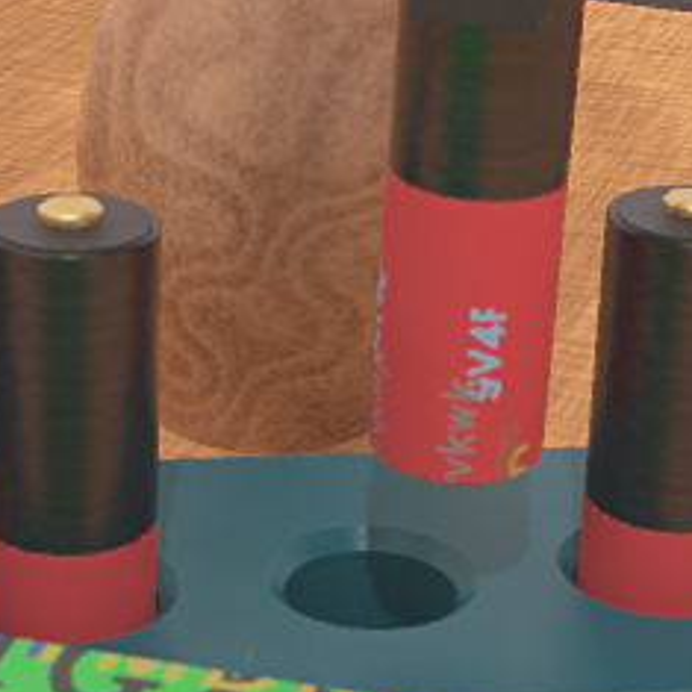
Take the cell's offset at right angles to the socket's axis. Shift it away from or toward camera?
Away
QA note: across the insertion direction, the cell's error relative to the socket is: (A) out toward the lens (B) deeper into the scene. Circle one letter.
A
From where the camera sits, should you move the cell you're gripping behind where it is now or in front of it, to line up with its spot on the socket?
Behind
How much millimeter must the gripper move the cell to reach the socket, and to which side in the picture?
6.4 mm to the left
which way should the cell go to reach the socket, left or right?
left
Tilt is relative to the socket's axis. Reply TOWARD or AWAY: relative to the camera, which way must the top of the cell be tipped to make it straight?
AWAY
